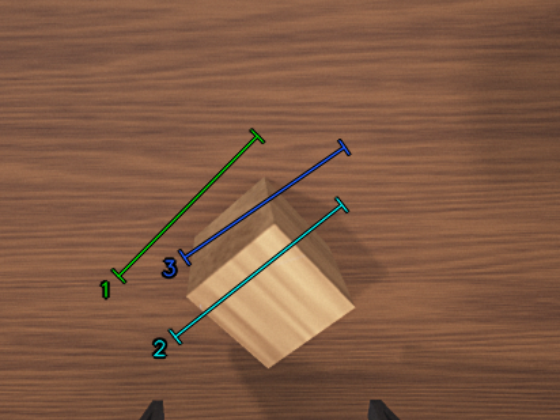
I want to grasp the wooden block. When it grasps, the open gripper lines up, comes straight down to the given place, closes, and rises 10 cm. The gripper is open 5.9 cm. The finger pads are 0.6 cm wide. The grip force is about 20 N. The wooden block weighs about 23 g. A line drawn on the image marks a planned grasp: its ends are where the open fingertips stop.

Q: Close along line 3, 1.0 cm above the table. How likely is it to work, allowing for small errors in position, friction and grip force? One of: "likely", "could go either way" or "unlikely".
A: likely
